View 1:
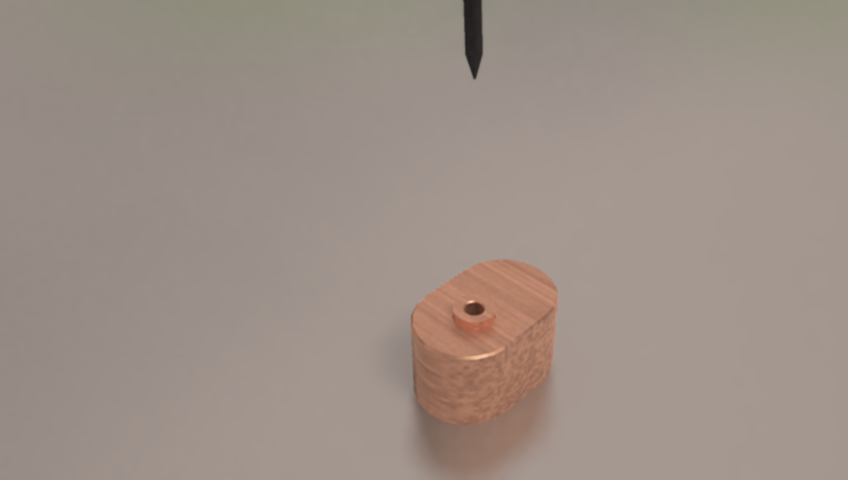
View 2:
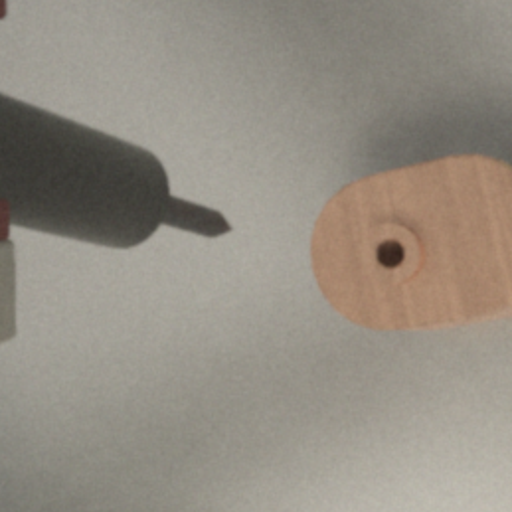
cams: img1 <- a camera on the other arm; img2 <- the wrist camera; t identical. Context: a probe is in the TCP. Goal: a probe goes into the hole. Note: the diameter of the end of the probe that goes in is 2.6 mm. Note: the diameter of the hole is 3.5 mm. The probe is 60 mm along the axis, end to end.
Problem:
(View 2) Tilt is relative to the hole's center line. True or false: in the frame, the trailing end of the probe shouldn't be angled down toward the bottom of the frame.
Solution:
False
